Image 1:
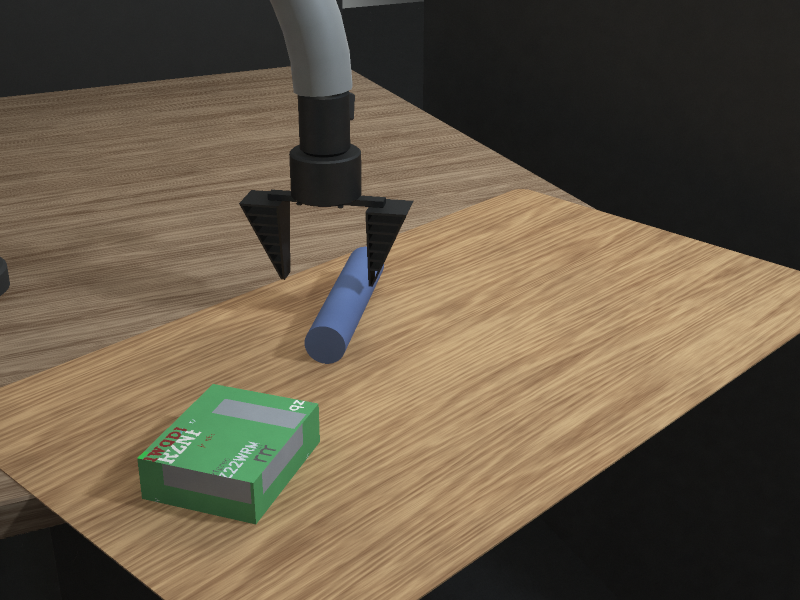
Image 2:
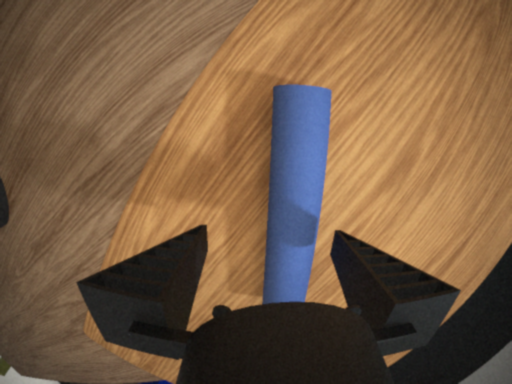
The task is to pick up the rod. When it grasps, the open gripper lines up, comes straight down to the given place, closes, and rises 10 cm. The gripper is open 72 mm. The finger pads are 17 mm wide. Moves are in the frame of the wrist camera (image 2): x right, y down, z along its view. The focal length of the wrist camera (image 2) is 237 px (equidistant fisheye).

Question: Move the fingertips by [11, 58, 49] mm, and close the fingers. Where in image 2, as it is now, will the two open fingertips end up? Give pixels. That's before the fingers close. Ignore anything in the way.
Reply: [235, 295] and [322, 296]

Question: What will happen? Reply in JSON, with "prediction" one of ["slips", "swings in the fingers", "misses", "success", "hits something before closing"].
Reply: {"prediction": "success"}

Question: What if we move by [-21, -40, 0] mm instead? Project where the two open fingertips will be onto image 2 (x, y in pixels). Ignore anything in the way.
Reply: [171, 168] and [297, 173]
